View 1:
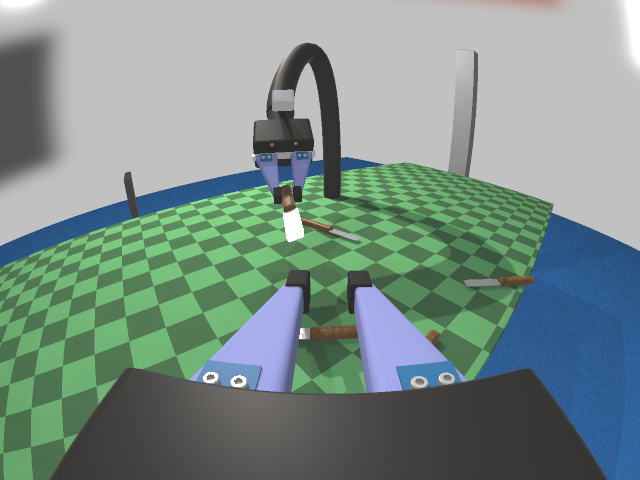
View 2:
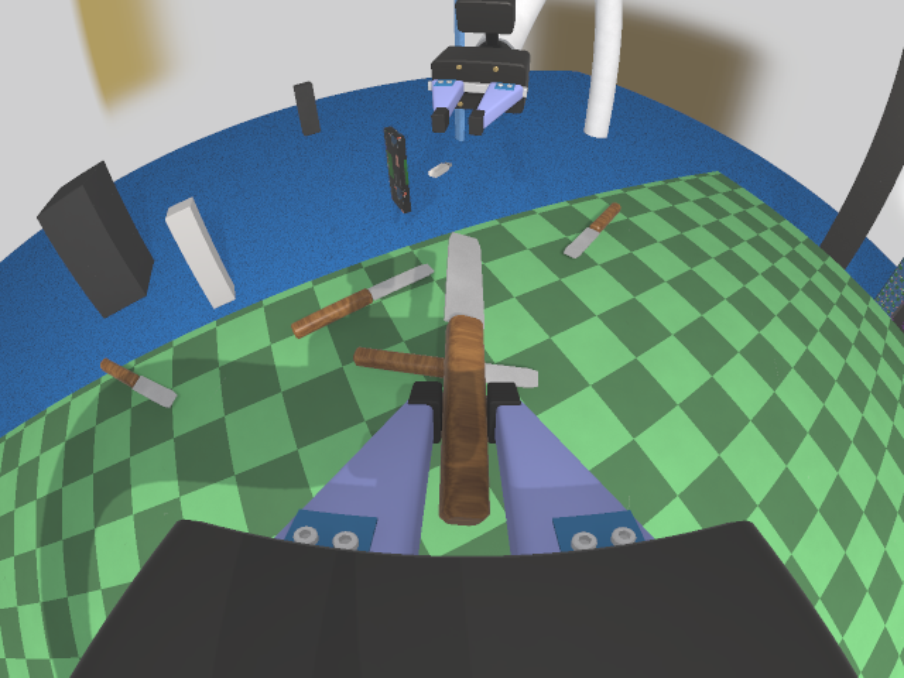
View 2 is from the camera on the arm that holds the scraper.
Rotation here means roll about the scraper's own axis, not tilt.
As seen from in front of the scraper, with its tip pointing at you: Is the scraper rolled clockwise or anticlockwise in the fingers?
anticlockwise
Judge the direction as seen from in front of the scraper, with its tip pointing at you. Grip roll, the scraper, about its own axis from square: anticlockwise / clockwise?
anticlockwise
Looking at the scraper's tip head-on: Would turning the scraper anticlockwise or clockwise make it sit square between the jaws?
clockwise
